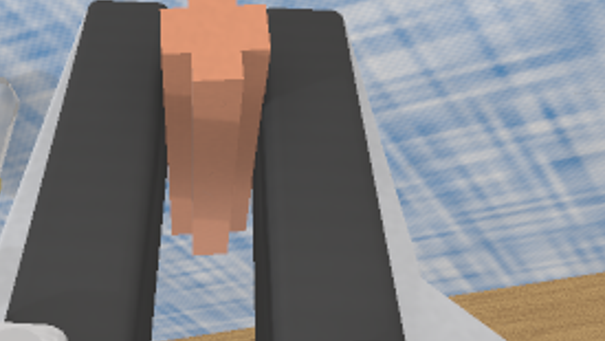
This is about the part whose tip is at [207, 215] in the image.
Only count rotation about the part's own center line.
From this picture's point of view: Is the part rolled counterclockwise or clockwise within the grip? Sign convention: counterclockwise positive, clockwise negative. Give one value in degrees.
5.7

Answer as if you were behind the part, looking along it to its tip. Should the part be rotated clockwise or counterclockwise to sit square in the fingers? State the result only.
clockwise
